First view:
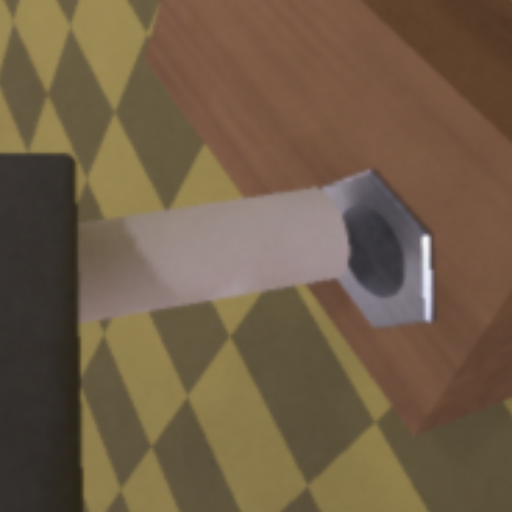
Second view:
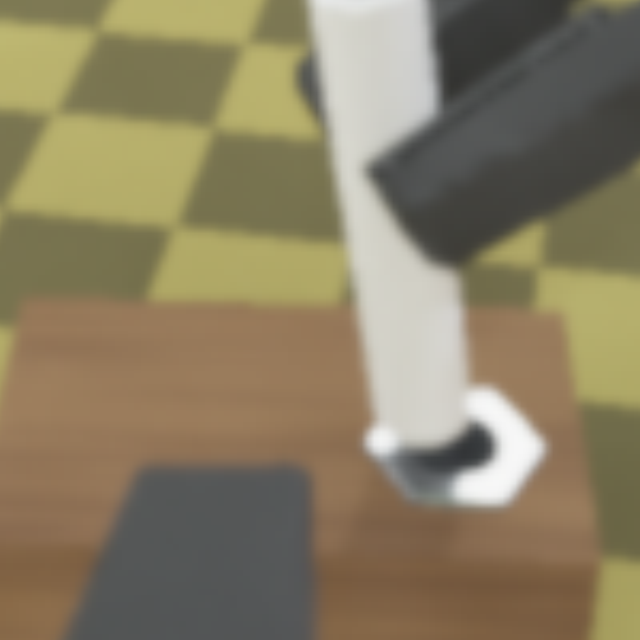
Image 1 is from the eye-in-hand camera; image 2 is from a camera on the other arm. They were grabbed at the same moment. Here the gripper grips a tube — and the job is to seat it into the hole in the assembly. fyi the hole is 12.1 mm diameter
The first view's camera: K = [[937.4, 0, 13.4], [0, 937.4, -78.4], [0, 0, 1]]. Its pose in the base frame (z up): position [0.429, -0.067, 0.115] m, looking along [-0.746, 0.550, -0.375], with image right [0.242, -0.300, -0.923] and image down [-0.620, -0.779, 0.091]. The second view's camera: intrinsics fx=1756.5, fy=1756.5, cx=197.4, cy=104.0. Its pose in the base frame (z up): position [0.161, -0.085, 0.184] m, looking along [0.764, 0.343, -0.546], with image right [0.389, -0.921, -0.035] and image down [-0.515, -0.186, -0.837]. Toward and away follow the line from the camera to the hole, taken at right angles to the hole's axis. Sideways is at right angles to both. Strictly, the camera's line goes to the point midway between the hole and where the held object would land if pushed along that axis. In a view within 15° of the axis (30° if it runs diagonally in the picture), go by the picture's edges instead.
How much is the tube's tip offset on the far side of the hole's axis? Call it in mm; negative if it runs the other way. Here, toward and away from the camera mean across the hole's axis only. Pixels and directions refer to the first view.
1.6

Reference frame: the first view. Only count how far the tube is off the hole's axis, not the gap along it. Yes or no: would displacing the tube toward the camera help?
Yes

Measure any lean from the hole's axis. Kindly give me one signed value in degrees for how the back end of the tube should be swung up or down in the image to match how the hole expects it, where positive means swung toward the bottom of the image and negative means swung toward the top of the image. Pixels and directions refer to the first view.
+5°

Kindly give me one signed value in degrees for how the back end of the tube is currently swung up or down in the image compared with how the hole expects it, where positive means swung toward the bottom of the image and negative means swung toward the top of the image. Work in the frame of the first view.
-5°

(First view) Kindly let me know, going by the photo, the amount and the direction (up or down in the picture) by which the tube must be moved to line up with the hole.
Down, 3.7 mm

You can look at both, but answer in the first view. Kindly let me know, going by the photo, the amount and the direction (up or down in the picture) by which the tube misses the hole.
Up, 3.7 mm

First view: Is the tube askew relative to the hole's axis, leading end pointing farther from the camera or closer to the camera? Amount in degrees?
Closer, 7°

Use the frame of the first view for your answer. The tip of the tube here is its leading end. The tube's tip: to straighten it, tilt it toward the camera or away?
Away, by 7°.
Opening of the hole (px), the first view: (370, 250)
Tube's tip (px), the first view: (323, 232)
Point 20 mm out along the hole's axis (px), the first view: (246, 285)
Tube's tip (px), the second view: (423, 410)
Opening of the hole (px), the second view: (454, 443)
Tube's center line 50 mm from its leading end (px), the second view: (379, 85)
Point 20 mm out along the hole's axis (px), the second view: (462, 320)
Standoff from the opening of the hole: 5.0 mm
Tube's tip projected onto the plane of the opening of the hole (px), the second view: (422, 439)
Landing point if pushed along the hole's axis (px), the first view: (352, 224)

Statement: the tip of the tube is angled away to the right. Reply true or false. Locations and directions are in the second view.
true

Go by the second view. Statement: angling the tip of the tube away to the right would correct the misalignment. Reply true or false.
false
